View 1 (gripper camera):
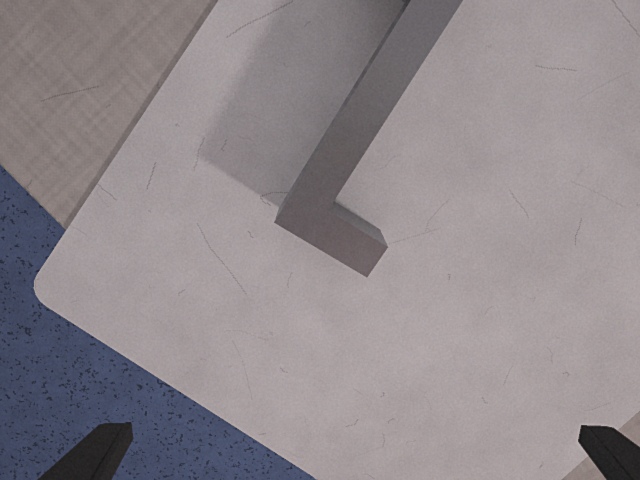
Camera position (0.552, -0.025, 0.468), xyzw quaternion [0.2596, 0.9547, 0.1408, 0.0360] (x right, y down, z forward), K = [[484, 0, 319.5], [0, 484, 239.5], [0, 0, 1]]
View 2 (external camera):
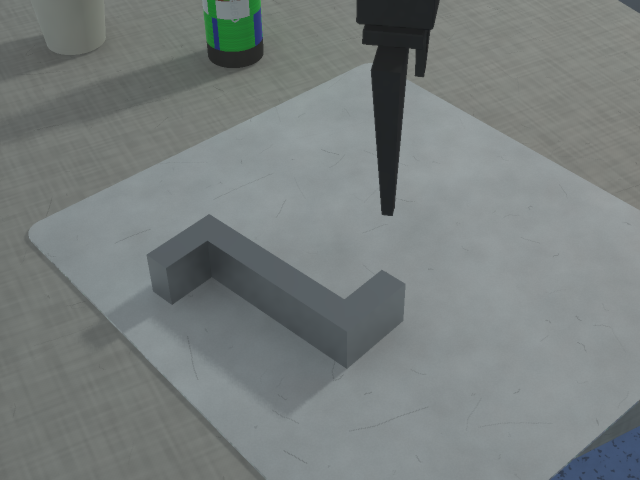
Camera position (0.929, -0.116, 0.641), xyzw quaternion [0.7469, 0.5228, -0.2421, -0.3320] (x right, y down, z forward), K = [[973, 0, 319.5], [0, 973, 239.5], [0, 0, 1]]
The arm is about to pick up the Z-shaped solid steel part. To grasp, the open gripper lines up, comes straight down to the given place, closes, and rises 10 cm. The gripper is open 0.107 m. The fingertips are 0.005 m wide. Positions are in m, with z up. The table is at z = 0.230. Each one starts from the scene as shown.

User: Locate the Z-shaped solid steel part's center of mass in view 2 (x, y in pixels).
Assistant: (274, 287)

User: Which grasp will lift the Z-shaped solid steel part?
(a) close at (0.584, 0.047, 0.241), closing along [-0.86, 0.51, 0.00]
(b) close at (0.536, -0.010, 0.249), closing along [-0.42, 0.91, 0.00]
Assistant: (b)

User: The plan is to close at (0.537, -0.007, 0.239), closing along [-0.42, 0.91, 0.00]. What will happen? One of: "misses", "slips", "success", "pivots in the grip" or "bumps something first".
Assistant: success

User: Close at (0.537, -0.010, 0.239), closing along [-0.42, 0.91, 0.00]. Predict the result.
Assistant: It's held firmly, and lifts cleanly.

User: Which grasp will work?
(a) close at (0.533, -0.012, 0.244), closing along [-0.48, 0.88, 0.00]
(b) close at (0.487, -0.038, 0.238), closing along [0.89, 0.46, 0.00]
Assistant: (a)
